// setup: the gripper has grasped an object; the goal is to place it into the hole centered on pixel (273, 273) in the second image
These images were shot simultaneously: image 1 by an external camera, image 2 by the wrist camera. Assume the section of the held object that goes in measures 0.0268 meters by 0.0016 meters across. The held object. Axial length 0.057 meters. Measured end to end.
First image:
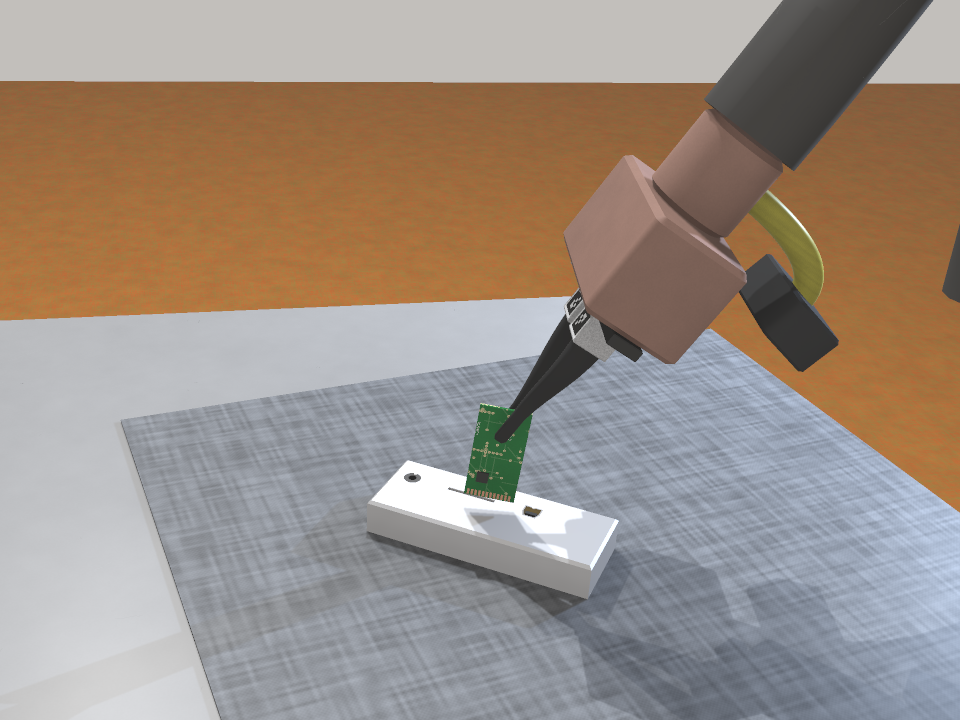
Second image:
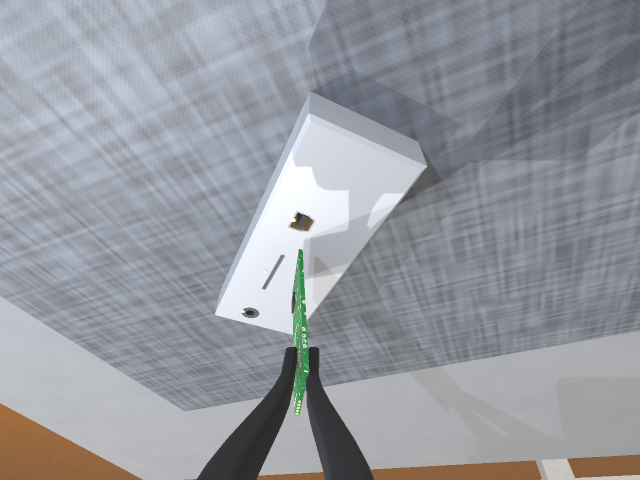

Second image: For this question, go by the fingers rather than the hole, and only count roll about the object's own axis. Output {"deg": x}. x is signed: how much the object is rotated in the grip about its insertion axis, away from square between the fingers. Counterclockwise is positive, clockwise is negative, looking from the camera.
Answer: {"deg": -9}
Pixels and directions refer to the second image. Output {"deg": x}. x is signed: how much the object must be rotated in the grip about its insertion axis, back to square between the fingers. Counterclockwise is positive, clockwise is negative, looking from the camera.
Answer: {"deg": 9}
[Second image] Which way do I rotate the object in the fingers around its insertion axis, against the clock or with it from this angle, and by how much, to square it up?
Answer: Against the clock, 9°
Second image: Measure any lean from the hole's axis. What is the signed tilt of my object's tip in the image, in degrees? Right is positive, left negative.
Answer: -4°
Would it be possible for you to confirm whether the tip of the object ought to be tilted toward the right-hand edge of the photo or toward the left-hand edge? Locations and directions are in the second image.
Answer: It ought to be tilted toward the right-hand edge.
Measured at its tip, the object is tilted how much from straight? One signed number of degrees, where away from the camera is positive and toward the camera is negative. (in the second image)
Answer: +6°
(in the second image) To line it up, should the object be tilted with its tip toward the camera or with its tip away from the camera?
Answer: Tilt it 6° with its tip toward the camera.
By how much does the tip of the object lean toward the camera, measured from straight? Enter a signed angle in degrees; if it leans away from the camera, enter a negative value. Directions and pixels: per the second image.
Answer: -6°
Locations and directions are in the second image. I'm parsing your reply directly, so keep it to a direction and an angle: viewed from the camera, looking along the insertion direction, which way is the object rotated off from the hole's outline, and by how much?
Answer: counterclockwise 16°
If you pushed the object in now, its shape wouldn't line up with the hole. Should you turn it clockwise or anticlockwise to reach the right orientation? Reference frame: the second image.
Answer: Turn it clockwise.
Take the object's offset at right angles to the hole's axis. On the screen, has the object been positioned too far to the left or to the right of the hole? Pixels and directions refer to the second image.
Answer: It has been positioned too far to the right.
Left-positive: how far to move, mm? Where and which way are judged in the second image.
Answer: 10.8 mm
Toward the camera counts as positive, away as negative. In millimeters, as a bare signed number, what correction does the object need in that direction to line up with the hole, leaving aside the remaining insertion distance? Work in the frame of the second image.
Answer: -10.2
